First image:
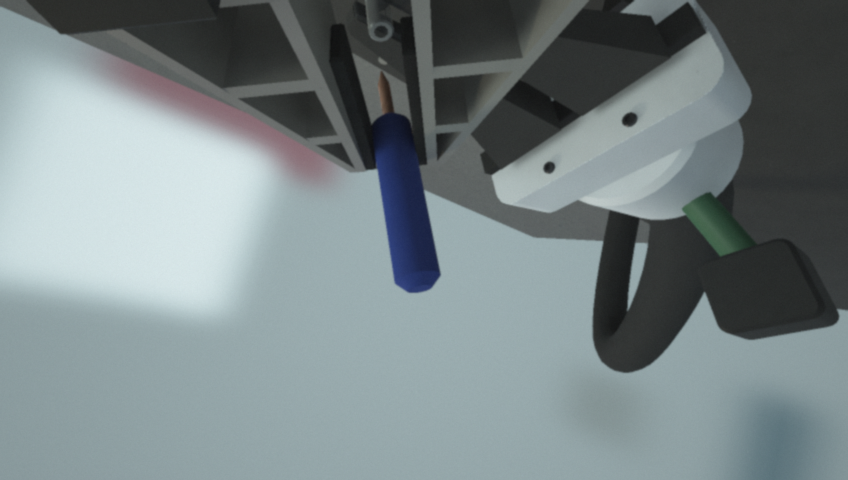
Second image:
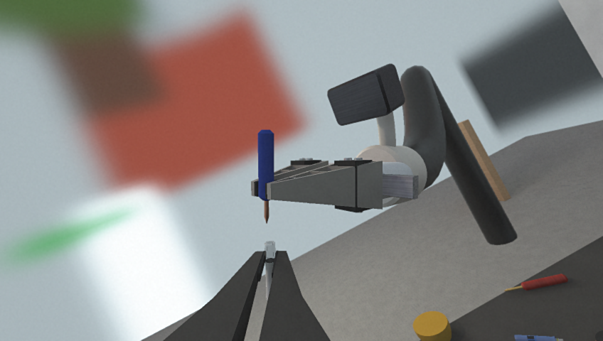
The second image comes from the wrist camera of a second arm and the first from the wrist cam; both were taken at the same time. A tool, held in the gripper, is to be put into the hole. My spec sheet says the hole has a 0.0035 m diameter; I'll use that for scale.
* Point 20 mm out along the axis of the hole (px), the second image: (268, 209)
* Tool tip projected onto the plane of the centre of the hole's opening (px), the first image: (377, 36)
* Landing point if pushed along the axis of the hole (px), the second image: (267, 242)
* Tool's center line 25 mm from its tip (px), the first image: (396, 160)
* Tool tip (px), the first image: (381, 71)
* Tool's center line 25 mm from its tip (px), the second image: (266, 181)

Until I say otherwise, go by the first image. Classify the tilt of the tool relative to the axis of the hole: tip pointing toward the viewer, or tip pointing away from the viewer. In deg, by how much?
0 deg
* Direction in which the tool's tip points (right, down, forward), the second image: [-0.01, 0.99, 0.17]
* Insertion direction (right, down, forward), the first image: [-0.13, -0.92, 0.37]
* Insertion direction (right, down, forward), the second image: [0.01, 0.99, 0.13]
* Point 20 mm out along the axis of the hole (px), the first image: (389, 95)

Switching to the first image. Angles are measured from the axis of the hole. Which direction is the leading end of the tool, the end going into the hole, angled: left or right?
left

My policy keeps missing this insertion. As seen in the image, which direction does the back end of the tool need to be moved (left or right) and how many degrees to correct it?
Left, 3 degrees
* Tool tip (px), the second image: (266, 223)
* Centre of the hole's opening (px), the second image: (269, 242)
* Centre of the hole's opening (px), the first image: (381, 31)

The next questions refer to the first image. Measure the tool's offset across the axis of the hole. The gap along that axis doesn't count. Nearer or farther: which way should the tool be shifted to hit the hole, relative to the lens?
Nearer

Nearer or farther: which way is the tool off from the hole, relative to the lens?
Farther
